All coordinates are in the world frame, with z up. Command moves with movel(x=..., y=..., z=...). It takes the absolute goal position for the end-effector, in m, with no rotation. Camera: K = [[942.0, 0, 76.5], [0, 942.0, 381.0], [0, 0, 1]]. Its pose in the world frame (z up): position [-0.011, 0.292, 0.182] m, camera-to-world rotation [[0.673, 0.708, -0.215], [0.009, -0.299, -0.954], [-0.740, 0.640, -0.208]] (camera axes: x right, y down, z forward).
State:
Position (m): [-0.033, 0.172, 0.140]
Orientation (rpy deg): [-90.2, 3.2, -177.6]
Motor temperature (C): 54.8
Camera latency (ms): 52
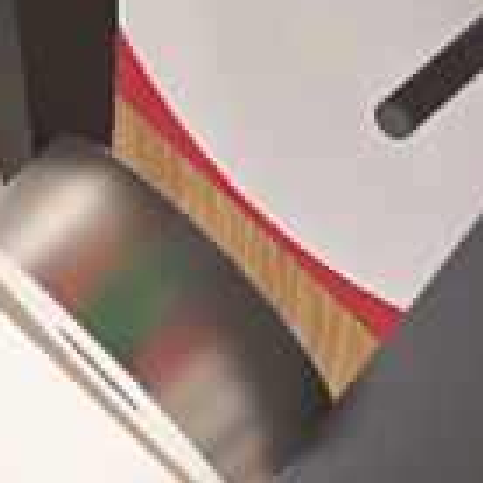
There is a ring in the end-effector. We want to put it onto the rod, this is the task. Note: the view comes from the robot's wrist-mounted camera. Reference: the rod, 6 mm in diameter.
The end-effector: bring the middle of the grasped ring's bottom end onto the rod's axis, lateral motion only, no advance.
movel(x=-0.033, y=0.167, z=0.140)
